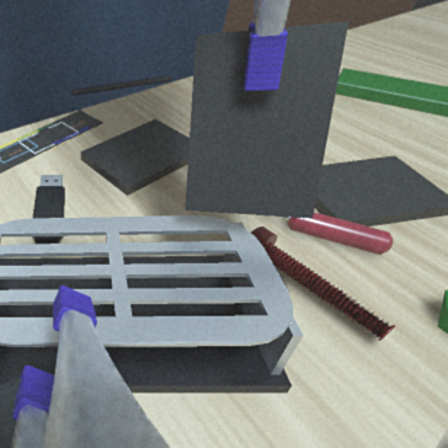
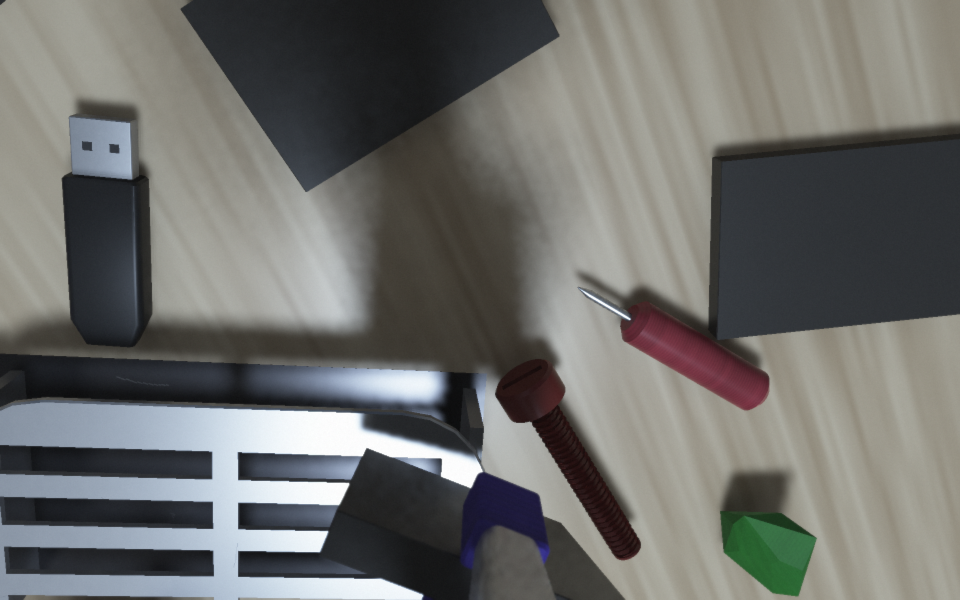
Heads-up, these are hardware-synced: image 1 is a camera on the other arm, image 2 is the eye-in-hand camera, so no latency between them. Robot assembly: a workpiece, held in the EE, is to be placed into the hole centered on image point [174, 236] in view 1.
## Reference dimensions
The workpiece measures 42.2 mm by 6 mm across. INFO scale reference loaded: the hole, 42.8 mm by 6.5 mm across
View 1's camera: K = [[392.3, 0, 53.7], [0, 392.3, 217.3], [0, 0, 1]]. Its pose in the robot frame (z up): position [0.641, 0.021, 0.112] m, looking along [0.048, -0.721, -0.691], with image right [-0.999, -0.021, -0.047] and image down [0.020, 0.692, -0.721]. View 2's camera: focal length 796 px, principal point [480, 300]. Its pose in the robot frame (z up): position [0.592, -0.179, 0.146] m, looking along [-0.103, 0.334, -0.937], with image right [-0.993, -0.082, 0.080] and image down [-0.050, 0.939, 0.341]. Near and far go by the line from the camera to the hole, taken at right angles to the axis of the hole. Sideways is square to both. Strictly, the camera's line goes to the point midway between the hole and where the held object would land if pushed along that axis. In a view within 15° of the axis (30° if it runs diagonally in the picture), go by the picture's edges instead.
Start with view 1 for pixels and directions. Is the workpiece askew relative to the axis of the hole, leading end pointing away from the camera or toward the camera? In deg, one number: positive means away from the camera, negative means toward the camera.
-16.6

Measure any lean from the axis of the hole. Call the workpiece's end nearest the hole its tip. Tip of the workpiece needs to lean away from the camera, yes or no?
Yes

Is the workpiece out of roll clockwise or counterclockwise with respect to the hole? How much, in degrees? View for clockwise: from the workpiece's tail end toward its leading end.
18.9° clockwise

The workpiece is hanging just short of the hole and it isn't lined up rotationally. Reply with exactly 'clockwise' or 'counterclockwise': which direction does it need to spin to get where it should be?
counterclockwise

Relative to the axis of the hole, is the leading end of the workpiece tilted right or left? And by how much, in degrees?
8.7° right

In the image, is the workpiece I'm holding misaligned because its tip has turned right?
Yes
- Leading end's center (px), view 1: [245, 211]
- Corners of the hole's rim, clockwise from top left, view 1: [118, 231], [227, 229], [232, 240], [120, 242]
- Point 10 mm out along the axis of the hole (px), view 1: [178, 216]
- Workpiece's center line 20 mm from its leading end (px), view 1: [251, 158]
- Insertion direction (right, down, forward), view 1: [0.05, 0.78, 0.63]
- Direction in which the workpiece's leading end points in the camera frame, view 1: [0.06, 0.94, 0.35]
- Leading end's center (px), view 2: [458, 499]
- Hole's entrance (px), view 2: [341, 469]
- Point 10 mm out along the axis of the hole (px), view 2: [337, 492]
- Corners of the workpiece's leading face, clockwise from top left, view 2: [366, 447], [560, 522], [550, 550], [355, 475]
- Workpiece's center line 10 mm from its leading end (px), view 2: [461, 509]
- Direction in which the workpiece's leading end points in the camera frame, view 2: [-0.08, 0.06, 0.99]
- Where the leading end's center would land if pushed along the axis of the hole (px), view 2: [455, 472]
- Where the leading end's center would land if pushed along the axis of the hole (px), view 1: [237, 235]

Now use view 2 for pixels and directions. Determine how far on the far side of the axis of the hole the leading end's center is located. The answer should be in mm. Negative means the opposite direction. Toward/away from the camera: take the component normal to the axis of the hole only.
+0.5
